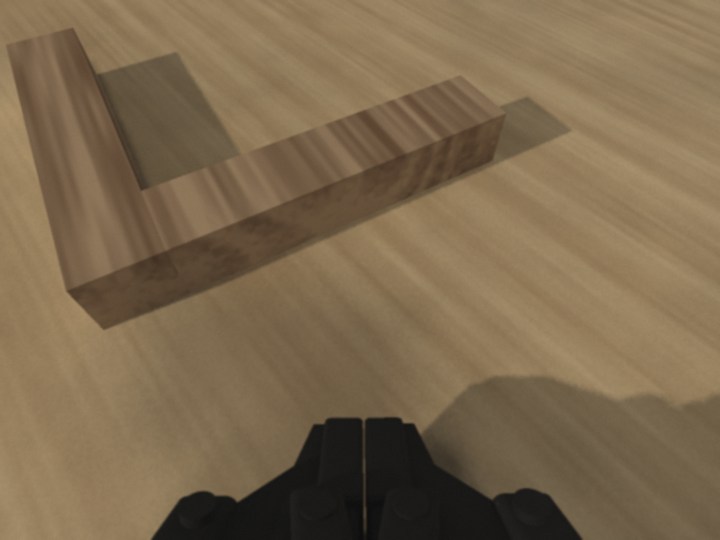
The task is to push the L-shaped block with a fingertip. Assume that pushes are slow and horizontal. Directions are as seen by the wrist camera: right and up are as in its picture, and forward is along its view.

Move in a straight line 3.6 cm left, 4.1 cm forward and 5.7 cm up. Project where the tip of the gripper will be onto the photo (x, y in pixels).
(224, 182)

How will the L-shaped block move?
It slides along with almost no turn.

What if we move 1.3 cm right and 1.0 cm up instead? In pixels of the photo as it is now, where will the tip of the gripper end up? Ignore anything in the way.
(436, 409)

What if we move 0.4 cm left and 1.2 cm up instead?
(342, 400)

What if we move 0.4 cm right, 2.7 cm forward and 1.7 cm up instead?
(378, 344)
